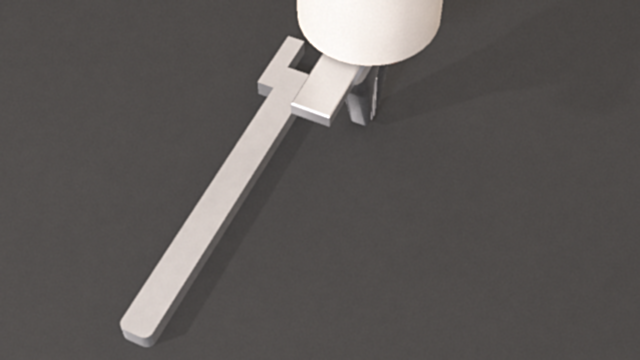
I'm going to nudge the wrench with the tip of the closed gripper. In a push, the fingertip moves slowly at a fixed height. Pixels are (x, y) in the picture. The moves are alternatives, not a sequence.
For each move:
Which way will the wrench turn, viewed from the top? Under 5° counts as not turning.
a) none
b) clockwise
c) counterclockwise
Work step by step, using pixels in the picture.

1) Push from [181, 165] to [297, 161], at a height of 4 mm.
Center of mass: [243, 167]
Looking along the push, its line passes 2 mm left of the center of mass.
That leaves almost no lever to turn it.
Answer: a

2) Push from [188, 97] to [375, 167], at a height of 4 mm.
Center of mass: [243, 167]
Looking along the push, its line passes 24 mm left of the center of mass.
Pushing on the left turns it clockwise.
Answer: b

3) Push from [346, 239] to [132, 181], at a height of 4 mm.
Center of mass: [243, 167]
Looking along the push, its line passes 21 mm left of the center of mass.
Pushing on the left turns it clockwise.
Answer: b

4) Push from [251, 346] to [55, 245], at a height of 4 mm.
Center of mass: [243, 167]
Looking along the push, its line passes 71 mm left of the center of mass.
Pushing on the left turns it clockwise.
Answer: b

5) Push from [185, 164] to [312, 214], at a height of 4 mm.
Center of mass: [243, 167]
Looking along the push, its line passes 9 mm right of the center of mass.
Pushing on the right turns it counterclockwise.
Answer: c

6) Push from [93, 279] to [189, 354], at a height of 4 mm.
Center of mass: [243, 167]
Looking along the push, its line passes 79 mm right of the center of mass.
Pushing on the right turns it counterclockwise.
Answer: c

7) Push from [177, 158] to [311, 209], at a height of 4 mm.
Center of mass: [243, 167]
Looking along the push, its line passes 8 mm right of the center of mass.
Pushing on the right turns it counterclockwise.
Answer: c

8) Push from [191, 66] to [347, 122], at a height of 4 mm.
Center of mass: [243, 167]
Looking along the push, its line passes 41 mm left of the center of mass.
Pushing on the left turns it clockwise.
Answer: b
